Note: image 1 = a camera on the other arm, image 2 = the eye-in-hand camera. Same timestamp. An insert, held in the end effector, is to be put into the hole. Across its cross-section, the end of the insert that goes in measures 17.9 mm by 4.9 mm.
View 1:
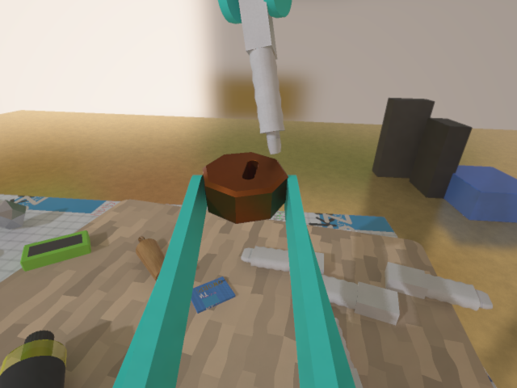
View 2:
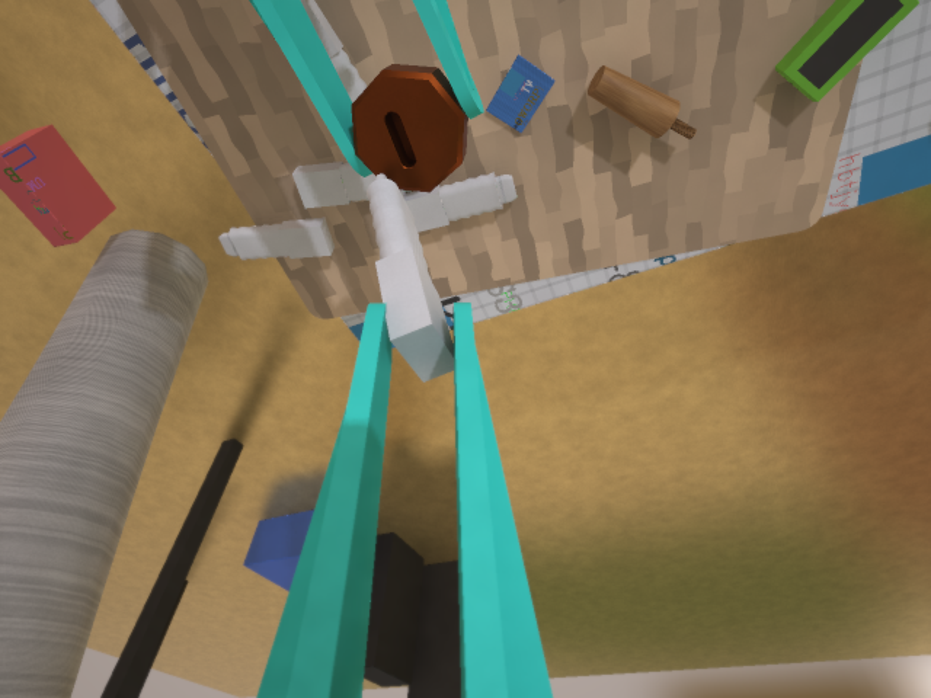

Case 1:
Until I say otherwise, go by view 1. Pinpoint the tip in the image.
(275, 152)
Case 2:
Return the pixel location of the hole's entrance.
(250, 169)
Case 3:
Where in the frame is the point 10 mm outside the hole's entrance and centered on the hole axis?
(250, 149)
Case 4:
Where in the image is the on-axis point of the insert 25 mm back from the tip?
(268, 100)
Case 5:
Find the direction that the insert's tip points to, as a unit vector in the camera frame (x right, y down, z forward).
[0.14, 0.97, 0.19]
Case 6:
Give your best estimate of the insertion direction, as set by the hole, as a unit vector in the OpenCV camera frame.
[-0.02, 0.82, 0.57]
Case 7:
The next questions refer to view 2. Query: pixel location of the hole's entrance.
(400, 141)
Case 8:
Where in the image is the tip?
(387, 190)
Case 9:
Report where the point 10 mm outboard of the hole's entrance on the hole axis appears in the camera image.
(393, 148)
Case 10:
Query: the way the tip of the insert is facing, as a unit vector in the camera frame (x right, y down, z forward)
[-0.24, -0.78, 0.58]
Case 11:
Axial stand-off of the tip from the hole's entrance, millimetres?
2.9 mm
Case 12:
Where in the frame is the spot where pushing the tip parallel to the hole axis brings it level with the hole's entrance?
(389, 188)
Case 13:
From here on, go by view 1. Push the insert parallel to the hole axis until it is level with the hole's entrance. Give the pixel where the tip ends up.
(275, 158)
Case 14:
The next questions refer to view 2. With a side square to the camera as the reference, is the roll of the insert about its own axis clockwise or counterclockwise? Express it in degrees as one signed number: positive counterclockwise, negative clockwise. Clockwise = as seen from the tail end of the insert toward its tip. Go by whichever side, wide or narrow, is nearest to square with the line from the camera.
13
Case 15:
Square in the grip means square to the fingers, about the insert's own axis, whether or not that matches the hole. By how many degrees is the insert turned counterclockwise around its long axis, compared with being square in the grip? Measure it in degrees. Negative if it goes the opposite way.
19
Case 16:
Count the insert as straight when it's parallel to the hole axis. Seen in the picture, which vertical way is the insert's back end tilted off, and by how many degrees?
Down, 16°
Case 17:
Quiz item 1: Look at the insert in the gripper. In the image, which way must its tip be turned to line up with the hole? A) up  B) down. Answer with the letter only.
B
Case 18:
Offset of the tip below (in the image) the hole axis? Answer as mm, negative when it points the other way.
16.1
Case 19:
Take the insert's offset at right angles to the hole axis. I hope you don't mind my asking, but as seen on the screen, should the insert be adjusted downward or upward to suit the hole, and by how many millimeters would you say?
Upward, 16.1 mm
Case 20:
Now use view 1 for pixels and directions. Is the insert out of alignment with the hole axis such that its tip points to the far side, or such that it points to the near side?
near side
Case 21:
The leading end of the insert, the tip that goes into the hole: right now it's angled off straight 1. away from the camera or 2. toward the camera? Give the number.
2
